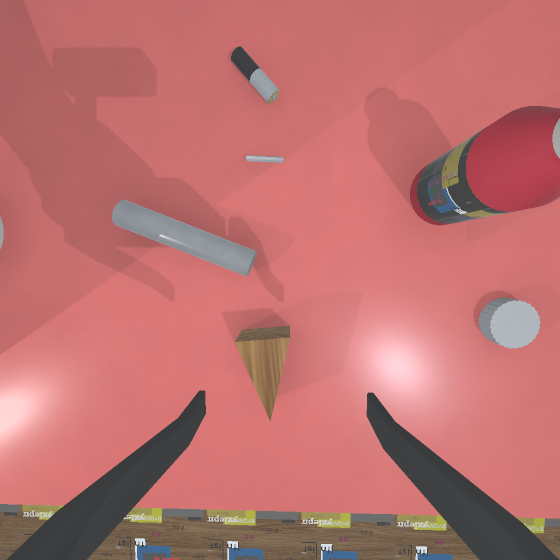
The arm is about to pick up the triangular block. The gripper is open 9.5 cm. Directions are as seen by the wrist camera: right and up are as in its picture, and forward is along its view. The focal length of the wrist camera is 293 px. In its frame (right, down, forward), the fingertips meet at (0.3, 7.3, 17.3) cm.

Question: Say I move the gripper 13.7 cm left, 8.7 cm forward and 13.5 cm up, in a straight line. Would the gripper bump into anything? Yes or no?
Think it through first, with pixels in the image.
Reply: Path of the gripper's tip: (285, 403) to (129, 210)
Height above the table: 11.8 cm to 2.3 cm
Nothing is in the way.
Answer: No
